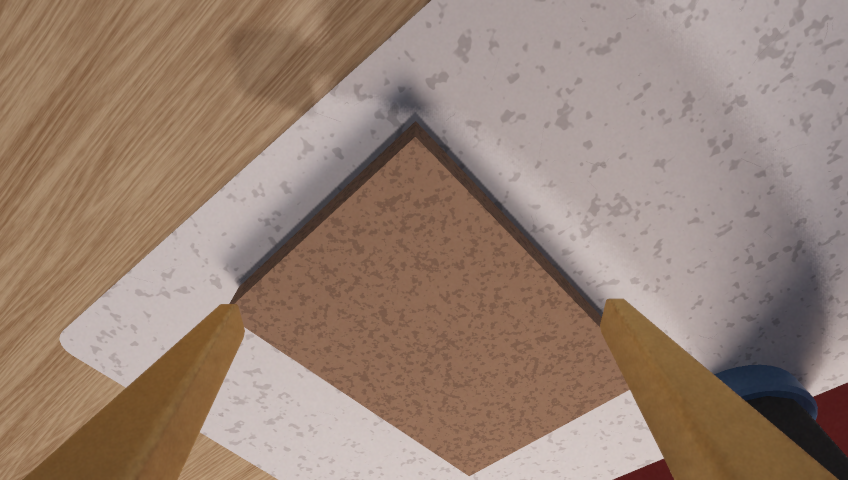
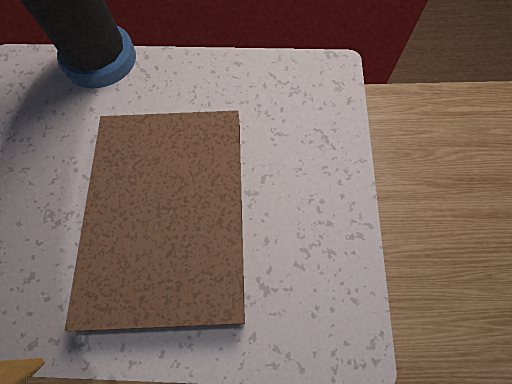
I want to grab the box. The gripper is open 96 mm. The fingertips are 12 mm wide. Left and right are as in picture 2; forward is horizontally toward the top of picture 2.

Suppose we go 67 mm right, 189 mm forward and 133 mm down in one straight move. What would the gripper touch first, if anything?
The box
